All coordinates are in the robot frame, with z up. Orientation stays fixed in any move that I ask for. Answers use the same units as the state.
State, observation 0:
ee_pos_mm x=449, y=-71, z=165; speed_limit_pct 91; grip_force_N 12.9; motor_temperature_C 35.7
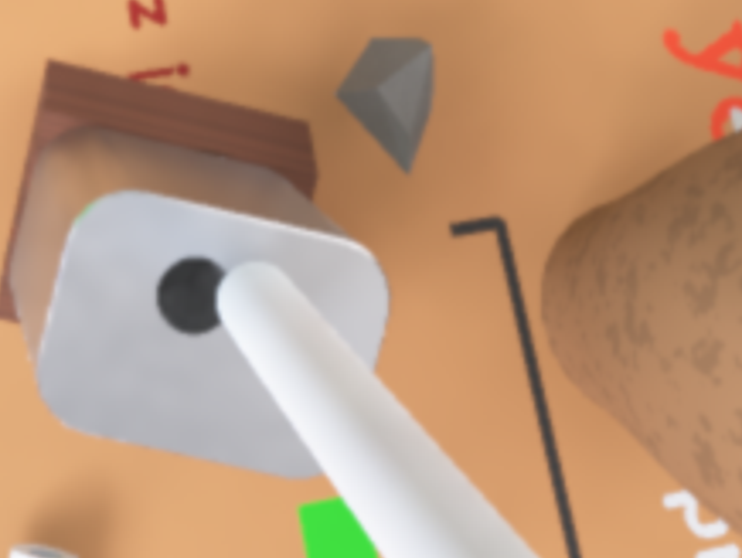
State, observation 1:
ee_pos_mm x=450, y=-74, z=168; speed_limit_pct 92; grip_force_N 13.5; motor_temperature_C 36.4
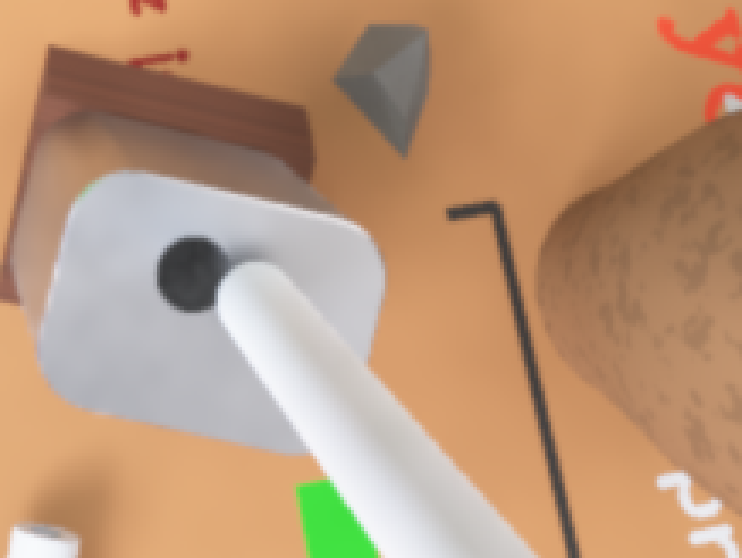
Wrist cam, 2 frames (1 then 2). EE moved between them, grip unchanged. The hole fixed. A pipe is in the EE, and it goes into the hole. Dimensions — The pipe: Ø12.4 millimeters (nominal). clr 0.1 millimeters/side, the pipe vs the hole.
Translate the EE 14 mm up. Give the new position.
x=450, y=-74, z=182
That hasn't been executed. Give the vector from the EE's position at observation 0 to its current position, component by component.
x=1, y=-3, z=3
